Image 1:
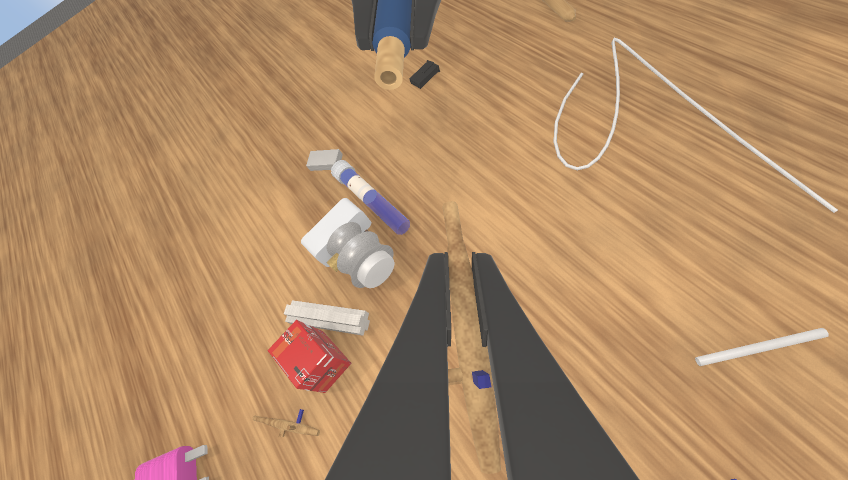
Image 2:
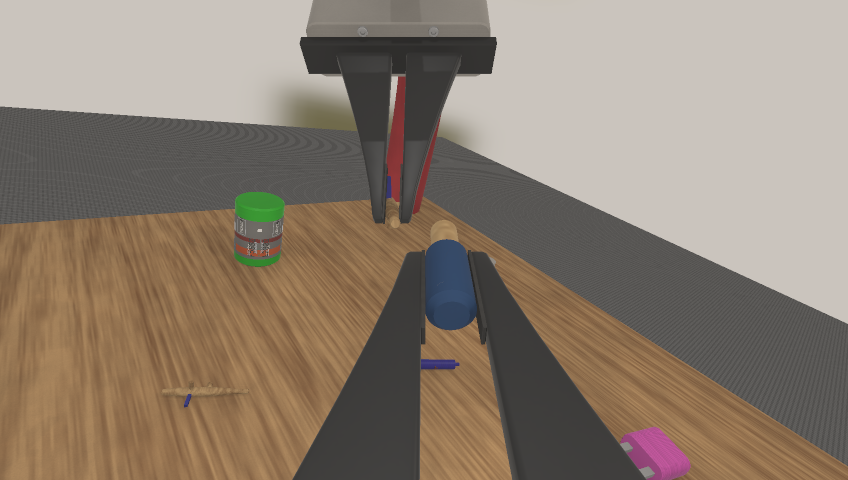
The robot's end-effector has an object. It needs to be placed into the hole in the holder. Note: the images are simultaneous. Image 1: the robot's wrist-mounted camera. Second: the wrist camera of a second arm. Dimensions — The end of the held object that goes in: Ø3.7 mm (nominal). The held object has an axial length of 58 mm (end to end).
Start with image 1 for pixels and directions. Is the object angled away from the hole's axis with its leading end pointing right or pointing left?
left
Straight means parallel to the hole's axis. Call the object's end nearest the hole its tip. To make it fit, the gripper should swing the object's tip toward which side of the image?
Right
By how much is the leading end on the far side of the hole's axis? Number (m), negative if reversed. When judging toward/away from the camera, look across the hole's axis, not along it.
0.011
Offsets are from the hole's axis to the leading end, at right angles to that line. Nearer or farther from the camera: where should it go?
nearer
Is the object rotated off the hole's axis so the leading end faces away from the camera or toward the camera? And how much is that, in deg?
toward, 14°
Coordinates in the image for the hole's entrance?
[388, 78]
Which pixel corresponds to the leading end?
[449, 203]
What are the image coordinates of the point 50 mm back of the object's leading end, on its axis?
[484, 427]
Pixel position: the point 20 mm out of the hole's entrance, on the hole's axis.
[382, 138]
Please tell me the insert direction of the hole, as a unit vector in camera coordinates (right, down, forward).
[0.02, -0.88, 0.48]
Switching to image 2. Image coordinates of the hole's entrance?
[443, 231]
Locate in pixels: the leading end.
[395, 223]
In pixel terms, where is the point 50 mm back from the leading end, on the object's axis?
[388, 201]
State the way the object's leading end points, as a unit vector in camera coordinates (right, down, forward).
[0.14, 0.25, -0.96]
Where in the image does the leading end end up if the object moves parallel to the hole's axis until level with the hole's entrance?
[388, 270]
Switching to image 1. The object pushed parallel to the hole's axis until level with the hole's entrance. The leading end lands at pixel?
[448, 115]
